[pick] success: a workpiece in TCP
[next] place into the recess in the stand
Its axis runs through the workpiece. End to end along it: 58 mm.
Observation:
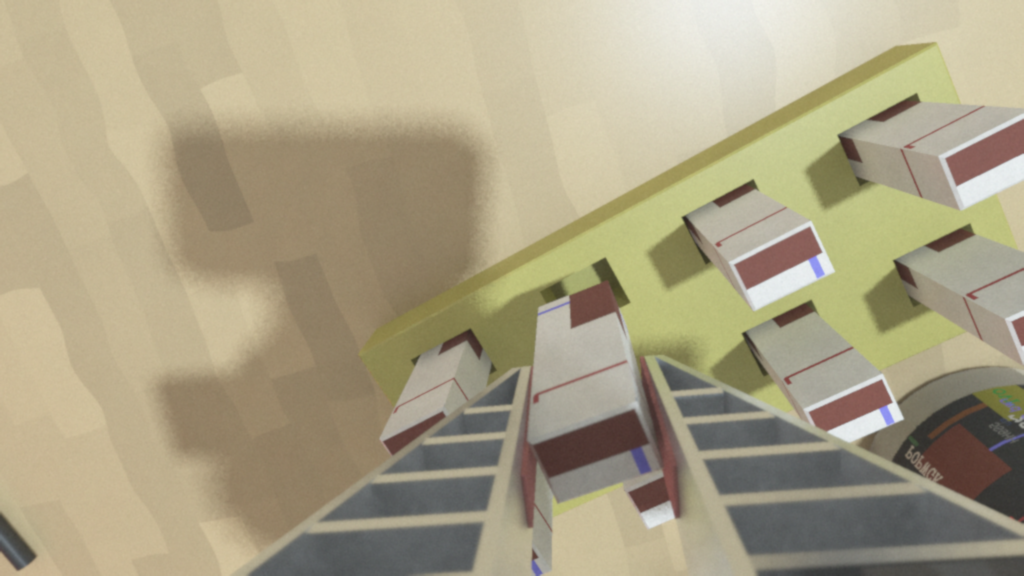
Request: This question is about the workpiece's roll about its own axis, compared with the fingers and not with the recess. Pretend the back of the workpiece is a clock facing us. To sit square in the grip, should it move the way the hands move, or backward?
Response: It should move the way the hands move, 17°.
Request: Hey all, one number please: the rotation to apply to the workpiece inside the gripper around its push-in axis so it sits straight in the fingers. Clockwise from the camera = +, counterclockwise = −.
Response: 17°
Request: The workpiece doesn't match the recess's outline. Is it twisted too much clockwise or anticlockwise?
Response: clockwise
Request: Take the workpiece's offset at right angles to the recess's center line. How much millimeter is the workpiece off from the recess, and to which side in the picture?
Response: 1.1 mm to the left
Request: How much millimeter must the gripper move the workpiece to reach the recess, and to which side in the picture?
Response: 1.1 mm to the right
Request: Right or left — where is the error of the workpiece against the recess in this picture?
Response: Left
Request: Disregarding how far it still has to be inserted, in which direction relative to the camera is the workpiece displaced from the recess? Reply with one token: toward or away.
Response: toward
